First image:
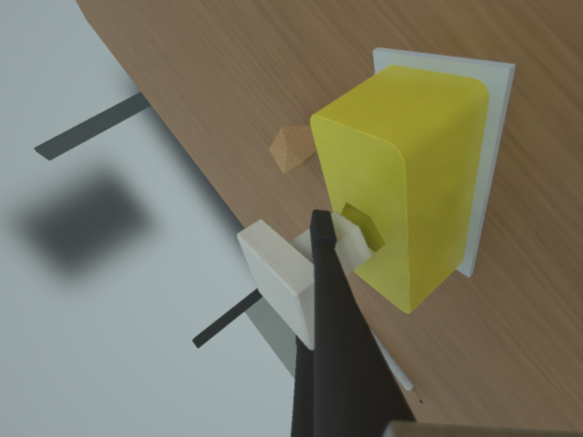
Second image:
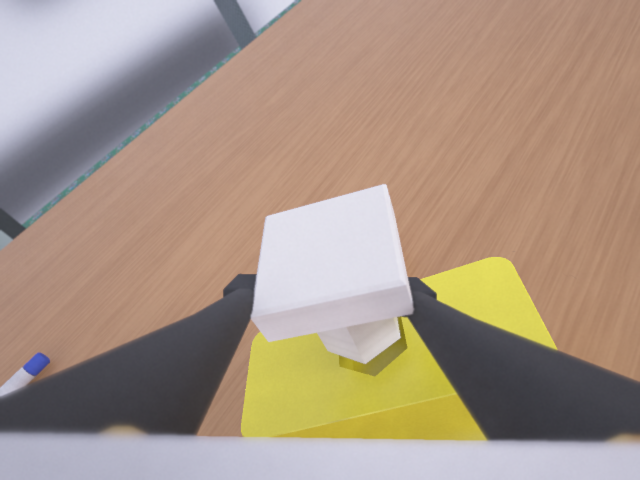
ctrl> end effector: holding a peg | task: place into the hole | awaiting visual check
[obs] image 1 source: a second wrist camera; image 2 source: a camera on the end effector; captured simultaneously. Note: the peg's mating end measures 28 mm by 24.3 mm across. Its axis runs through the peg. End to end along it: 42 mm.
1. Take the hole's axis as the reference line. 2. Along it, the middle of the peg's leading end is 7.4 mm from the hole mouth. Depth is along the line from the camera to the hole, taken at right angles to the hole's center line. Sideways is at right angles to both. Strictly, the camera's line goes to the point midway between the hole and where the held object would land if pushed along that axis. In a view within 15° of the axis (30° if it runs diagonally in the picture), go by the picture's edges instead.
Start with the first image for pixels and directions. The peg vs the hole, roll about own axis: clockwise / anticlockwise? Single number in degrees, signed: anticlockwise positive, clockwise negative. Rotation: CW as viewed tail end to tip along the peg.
-2
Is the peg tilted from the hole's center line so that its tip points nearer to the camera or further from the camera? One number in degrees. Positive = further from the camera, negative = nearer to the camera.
6
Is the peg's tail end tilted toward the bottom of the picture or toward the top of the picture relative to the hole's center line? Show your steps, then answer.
Tip at (349, 237)
30 mm back along its center line: (296, 276)
If it were straight, that would be at (297, 279)
The difference has a component of 3.2 px toward the top of the picture
At about 2.44 px/mm, that's 3.2 / 2.44 = 1.3 mm
Its tail end leans asin(1.3 / 30) = 2° that way, so its tip points toward the bottom of the picture
So: Up
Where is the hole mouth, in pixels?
(361, 228)
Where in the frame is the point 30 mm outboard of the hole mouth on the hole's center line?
(310, 269)
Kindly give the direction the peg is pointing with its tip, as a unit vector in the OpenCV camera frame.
[0.78, -0.51, 0.36]
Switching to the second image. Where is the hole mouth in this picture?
(370, 339)
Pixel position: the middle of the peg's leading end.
(362, 328)
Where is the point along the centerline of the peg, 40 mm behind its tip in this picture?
(325, 248)
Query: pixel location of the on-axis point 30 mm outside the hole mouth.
(335, 287)
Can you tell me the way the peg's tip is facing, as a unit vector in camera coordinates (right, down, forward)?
[0.33, 0.69, 0.64]
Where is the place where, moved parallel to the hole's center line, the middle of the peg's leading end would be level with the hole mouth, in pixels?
(370, 339)
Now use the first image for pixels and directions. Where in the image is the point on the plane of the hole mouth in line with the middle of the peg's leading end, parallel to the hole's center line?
(361, 227)
